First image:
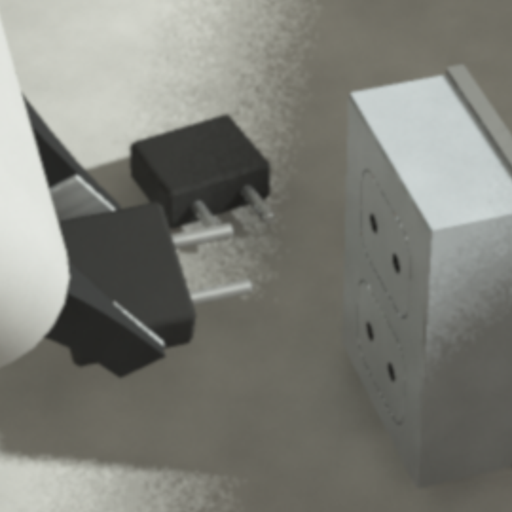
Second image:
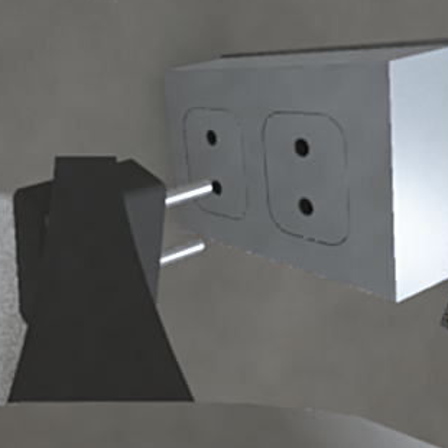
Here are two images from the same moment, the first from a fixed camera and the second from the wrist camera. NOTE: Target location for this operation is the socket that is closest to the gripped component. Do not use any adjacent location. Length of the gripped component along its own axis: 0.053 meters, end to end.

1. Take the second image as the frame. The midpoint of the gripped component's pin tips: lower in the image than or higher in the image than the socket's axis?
Lower
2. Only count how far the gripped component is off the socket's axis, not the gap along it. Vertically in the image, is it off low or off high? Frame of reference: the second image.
Low
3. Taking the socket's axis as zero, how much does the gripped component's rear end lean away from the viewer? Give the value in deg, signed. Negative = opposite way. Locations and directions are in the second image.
0
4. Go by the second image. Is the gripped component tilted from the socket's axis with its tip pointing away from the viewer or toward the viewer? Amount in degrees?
0°
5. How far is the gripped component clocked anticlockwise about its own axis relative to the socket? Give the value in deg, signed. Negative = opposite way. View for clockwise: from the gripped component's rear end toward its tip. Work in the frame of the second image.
-19
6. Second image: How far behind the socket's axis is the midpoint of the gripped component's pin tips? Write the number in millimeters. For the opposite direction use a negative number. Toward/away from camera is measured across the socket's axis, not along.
-5.1
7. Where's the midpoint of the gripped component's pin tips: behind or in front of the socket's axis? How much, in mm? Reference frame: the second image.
5.1 mm in front
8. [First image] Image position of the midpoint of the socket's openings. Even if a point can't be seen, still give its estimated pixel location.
[384, 243]
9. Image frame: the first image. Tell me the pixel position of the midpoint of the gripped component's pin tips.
[240, 257]
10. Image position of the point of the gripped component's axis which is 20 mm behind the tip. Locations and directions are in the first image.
[172, 272]
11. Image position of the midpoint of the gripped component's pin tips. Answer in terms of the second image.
[203, 215]
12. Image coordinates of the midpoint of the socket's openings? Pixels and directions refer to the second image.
[303, 177]
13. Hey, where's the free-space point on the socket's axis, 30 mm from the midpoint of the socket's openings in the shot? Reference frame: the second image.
[228, 202]
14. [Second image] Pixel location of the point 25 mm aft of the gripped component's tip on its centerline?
[126, 241]
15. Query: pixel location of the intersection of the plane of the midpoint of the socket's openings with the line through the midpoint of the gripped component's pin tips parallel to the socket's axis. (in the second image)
[317, 178]
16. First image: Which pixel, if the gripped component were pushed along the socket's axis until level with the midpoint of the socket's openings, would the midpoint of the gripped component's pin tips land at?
[384, 228]
